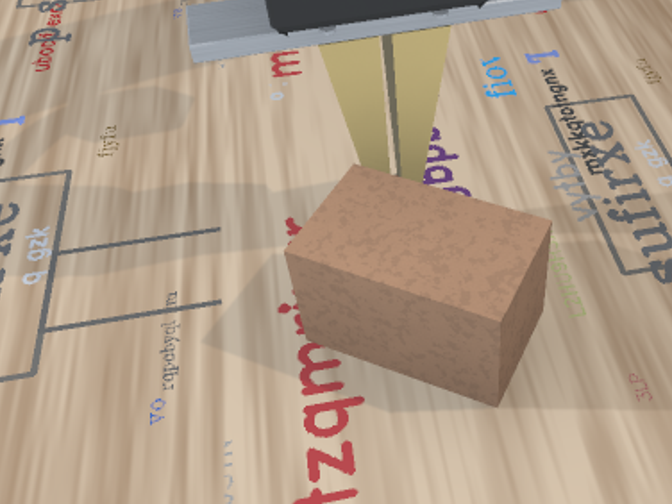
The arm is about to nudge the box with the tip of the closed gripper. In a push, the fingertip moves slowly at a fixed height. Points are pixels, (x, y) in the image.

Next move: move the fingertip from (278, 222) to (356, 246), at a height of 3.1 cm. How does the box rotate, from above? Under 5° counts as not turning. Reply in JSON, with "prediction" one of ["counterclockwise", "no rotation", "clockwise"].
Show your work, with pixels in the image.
In the image, it goes mostly right.
The center of mass is at (423, 283). Projected to the push's height, it's at (422, 266).
The push's line passes through the center of mass.
Pushing right, through the center of mass, slides it with almost no turn.
Answer: {"prediction": "no rotation"}
